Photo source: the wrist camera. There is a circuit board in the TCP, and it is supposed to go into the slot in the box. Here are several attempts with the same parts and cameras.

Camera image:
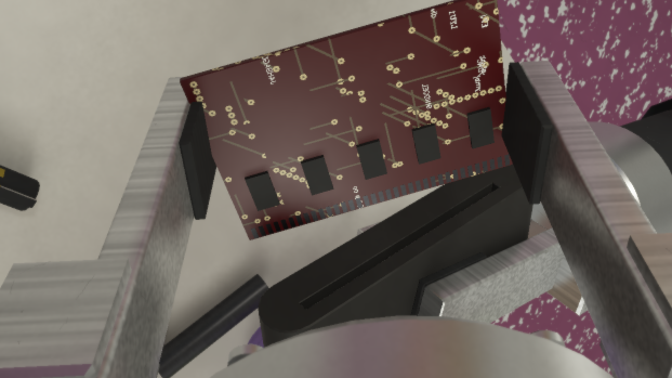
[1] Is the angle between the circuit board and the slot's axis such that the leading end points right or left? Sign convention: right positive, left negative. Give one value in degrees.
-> 10

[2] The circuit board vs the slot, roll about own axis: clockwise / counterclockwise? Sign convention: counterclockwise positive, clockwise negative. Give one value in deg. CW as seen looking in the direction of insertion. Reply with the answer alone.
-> -29

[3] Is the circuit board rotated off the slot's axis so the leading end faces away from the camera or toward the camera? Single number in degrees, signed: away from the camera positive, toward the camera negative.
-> 4
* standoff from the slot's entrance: 16 mm

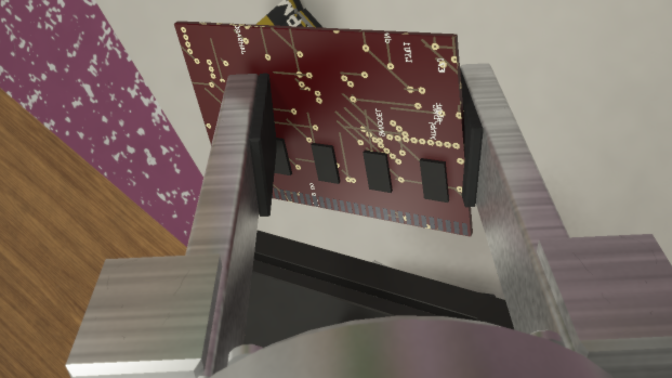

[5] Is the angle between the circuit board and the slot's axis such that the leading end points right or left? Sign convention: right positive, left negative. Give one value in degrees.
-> 5

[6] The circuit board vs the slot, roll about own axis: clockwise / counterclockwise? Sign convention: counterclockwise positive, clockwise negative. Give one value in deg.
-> -2

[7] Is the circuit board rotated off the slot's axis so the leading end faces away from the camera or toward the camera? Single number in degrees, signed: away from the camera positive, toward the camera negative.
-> -3
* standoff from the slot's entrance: 33 mm

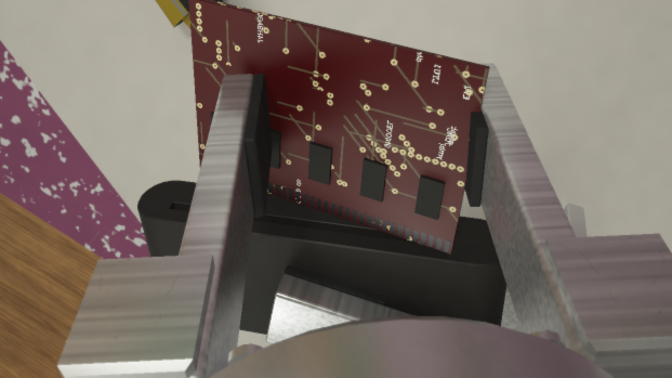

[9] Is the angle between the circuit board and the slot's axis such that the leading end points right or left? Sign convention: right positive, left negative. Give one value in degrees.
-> -6

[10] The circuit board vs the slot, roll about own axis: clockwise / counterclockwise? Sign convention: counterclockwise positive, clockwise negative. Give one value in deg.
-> -10

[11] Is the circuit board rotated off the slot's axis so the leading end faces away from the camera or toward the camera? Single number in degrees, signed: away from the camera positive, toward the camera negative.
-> -1
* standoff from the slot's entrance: 3 mm

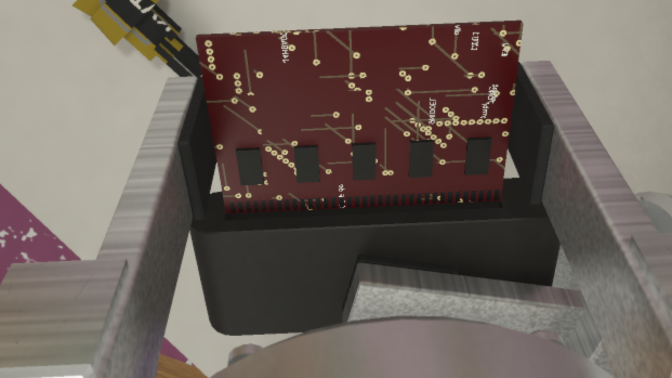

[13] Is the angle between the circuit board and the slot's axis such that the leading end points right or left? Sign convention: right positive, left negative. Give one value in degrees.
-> 0

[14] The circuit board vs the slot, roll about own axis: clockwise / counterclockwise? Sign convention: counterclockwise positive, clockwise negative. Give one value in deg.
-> 0

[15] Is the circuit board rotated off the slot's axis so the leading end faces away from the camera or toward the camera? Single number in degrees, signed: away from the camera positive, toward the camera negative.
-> 0
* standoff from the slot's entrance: 1 mm

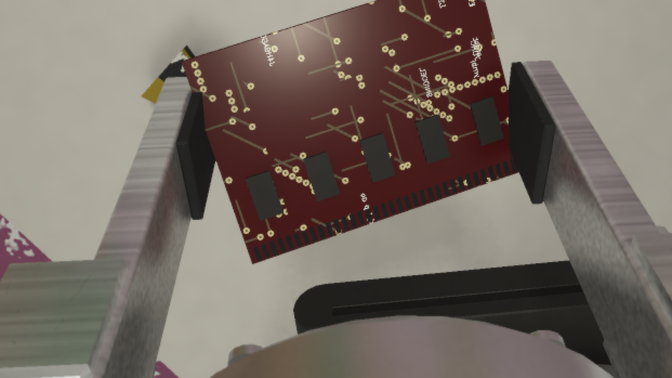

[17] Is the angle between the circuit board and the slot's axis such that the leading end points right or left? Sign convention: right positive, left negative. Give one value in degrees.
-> 12

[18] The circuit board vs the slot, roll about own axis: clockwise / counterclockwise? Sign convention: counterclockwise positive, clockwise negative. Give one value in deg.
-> 10

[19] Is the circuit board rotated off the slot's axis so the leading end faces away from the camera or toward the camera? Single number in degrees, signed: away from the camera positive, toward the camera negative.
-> -15
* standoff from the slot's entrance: 24 mm

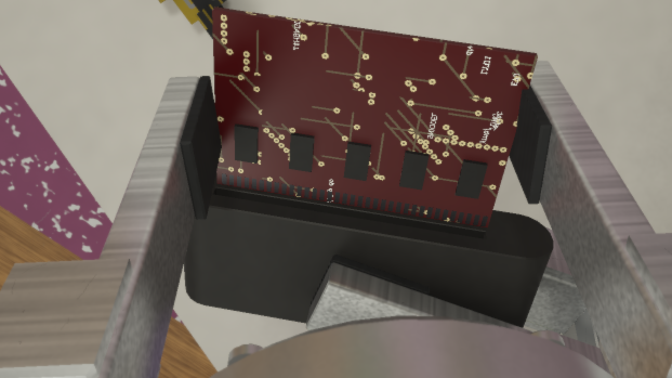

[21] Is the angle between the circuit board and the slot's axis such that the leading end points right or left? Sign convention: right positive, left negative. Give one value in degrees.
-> 0

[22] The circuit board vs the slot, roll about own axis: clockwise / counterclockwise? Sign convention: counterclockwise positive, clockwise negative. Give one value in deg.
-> 0

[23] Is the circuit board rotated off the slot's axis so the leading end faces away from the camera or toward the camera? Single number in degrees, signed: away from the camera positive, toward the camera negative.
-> 0
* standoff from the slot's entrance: 3 mm

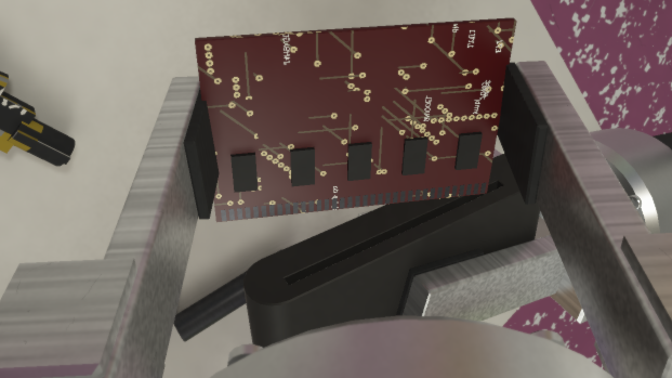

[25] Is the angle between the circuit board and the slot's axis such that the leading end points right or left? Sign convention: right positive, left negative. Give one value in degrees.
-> -2

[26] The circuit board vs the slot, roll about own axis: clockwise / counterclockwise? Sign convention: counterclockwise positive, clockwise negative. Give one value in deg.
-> -21

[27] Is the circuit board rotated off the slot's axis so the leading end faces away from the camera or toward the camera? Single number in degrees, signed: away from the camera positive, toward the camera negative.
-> -1
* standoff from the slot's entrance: 14 mm

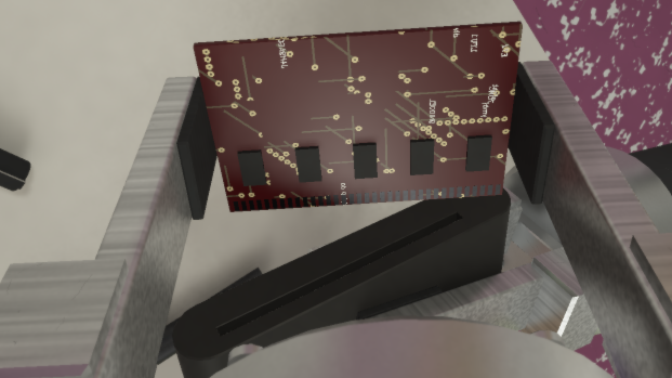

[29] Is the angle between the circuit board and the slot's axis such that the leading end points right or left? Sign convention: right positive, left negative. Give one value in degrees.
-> 1

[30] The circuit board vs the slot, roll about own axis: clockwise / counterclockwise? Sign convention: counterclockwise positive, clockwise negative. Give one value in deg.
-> -29

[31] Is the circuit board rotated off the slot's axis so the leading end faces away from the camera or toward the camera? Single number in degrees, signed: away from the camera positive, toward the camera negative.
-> 2
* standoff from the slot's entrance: 12 mm
